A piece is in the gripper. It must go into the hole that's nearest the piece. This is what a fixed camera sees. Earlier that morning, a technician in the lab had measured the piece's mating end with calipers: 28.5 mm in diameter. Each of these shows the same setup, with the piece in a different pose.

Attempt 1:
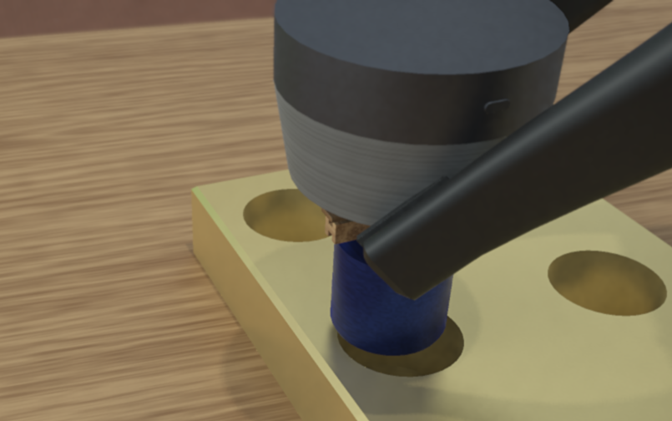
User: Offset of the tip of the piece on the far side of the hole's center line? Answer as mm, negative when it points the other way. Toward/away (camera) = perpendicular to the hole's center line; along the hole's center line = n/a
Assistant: 3.3
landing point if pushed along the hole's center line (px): [386, 325]
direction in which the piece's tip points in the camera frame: [-0.02, 0.82, 0.57]

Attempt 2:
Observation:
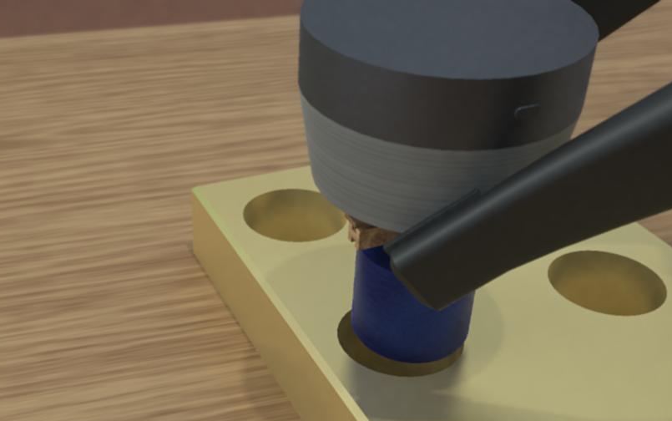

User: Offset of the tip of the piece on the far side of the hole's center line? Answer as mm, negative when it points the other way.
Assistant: 1.4
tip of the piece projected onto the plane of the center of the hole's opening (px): [408, 333]
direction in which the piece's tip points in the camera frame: [-0.02, 0.82, 0.57]

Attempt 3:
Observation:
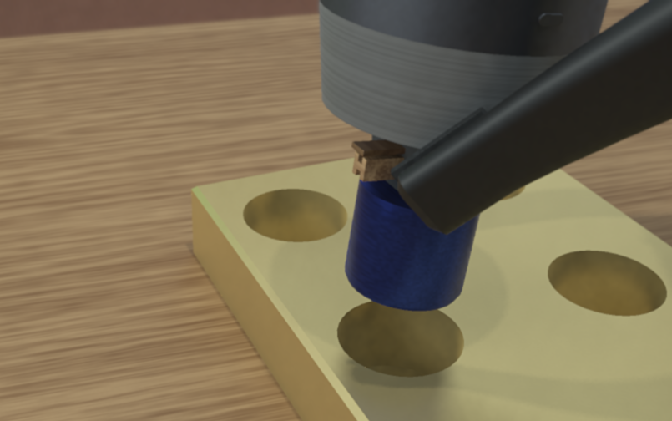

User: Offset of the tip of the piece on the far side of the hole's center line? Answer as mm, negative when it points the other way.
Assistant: 3.8
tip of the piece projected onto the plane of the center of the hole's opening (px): [397, 325]
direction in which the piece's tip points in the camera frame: [-0.12, 0.88, 0.46]

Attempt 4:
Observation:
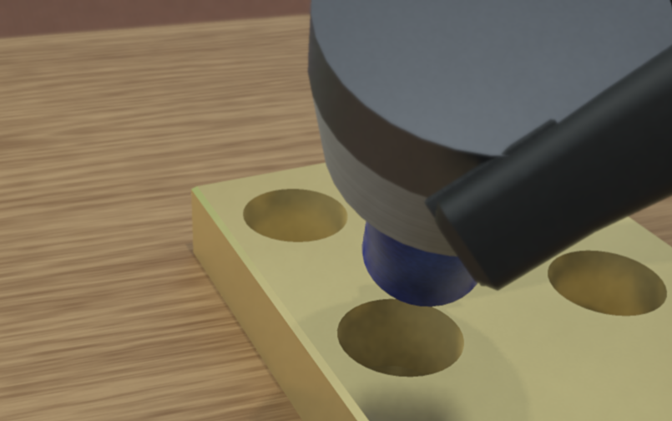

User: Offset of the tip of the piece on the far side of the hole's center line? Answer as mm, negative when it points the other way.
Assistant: 0.7
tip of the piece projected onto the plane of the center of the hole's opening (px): [412, 335]
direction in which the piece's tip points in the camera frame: [-0.02, 0.50, 0.86]

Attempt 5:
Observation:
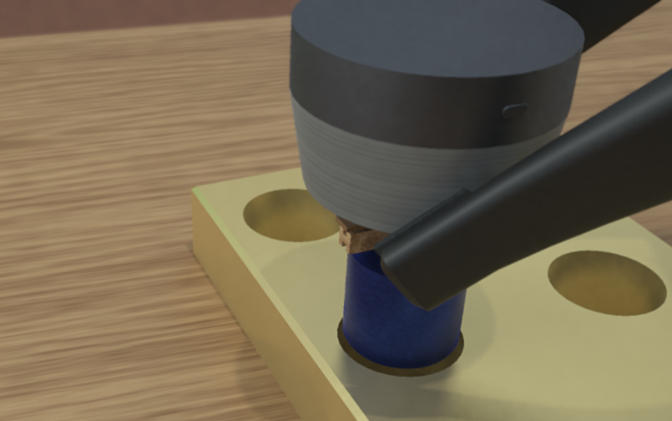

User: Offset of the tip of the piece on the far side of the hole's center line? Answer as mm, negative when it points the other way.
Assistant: 0.7
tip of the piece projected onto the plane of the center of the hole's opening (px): [400, 333]
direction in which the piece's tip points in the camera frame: [-0.03, 0.84, 0.54]
